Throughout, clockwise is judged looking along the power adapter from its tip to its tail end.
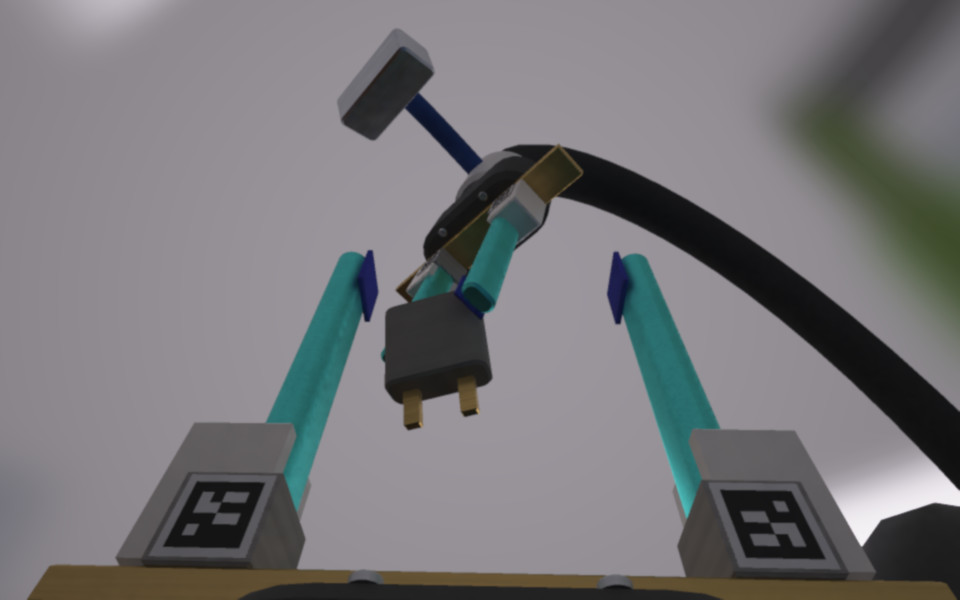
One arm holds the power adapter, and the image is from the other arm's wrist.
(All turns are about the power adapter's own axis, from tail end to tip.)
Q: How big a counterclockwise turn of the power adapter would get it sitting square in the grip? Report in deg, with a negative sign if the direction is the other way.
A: 31
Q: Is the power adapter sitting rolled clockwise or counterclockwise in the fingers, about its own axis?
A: clockwise
